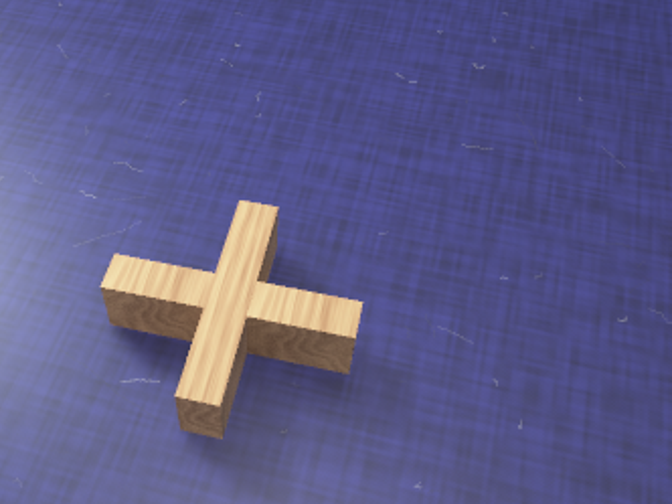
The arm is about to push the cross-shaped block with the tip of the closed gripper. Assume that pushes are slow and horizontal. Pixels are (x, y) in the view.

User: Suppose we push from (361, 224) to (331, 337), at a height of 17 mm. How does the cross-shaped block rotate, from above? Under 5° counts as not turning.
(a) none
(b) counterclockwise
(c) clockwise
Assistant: c
